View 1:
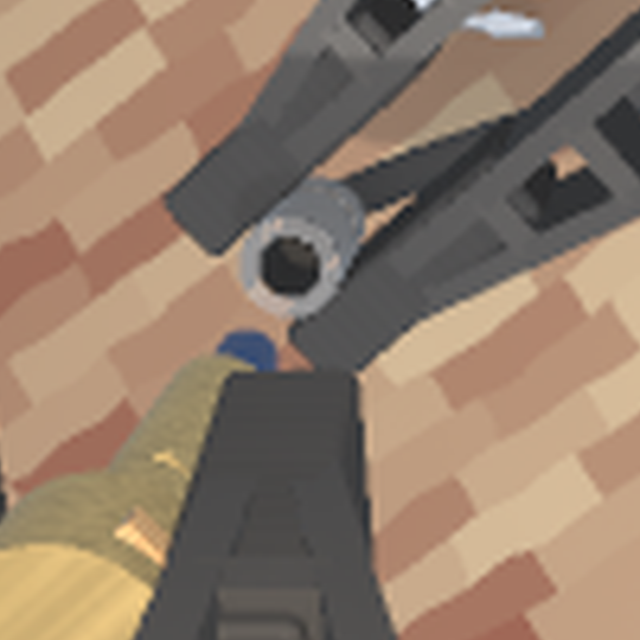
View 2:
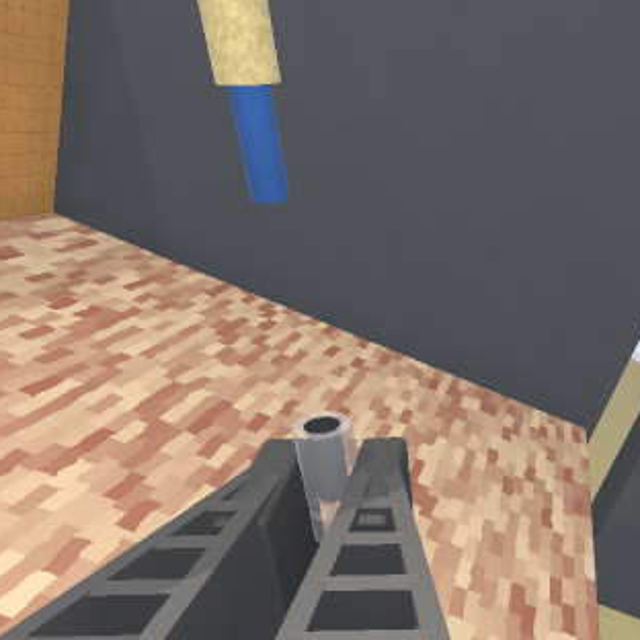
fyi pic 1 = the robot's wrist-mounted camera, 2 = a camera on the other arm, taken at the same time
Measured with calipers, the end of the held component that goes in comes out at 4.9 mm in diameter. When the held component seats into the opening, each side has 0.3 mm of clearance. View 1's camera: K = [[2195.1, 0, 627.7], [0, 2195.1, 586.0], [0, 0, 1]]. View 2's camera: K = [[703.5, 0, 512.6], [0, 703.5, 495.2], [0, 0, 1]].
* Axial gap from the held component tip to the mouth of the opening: 35 mm
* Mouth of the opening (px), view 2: (322, 424)
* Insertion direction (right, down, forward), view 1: [-0.01, -0.35, 0.94]
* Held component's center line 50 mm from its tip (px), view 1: (112, 576)
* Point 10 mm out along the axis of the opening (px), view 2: (311, 368)
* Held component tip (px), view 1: (248, 358)
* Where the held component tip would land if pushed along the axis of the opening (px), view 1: (306, 264)
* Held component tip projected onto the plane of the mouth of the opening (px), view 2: (314, 429)
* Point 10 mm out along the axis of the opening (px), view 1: (273, 291)
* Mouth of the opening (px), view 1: (289, 267)
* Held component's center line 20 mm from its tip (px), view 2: (236, 19)
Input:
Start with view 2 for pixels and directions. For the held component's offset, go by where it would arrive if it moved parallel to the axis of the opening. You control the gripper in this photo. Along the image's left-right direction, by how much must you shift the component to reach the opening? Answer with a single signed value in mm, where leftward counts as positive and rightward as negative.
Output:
-1 mm
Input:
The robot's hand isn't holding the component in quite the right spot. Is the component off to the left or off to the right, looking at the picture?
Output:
It's off to the left.
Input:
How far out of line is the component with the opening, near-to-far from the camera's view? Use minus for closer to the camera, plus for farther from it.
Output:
-1 mm
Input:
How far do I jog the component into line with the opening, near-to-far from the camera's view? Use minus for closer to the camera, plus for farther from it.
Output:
+1 mm
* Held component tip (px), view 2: (271, 199)
